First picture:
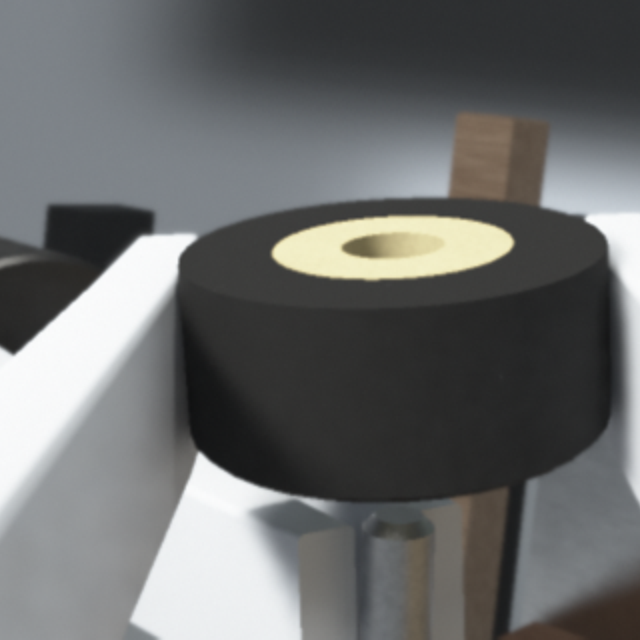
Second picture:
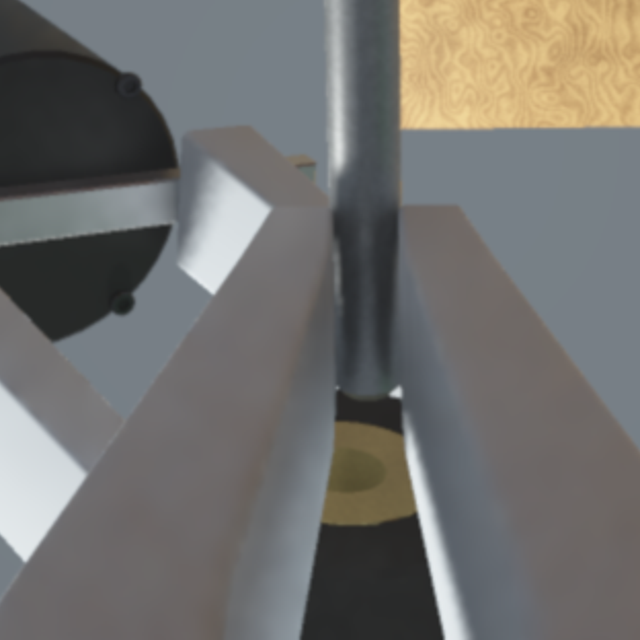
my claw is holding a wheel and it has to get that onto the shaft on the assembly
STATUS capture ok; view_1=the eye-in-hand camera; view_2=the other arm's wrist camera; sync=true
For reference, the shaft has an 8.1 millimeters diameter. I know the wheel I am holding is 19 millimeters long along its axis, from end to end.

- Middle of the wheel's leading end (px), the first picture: (400, 417)
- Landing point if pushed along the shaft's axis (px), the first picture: (398, 536)
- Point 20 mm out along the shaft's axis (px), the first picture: (403, 337)

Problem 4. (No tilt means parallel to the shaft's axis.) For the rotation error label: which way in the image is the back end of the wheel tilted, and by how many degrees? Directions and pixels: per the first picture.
Left, 4°

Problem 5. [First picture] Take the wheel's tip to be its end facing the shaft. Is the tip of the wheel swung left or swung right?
It's swung right.
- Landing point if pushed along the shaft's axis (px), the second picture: (340, 371)
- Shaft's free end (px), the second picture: (368, 390)
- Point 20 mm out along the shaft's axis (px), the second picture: (370, 543)
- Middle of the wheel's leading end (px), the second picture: (342, 469)

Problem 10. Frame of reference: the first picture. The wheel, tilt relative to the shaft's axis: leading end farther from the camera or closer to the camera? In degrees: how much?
Farther, 4 degrees

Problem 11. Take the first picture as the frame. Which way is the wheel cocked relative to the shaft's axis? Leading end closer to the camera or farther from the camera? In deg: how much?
Farther, 4 degrees

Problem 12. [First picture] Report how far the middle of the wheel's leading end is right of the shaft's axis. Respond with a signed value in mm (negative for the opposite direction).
0.0

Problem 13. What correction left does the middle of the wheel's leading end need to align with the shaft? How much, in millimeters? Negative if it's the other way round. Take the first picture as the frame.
0.0
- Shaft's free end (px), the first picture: (398, 514)
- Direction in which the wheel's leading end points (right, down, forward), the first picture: [0.04, 0.98, 0.20]

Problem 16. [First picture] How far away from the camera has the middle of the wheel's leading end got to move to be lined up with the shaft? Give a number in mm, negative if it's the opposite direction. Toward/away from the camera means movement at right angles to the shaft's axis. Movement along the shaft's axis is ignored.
6.2
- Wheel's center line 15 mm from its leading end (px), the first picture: (394, 279)
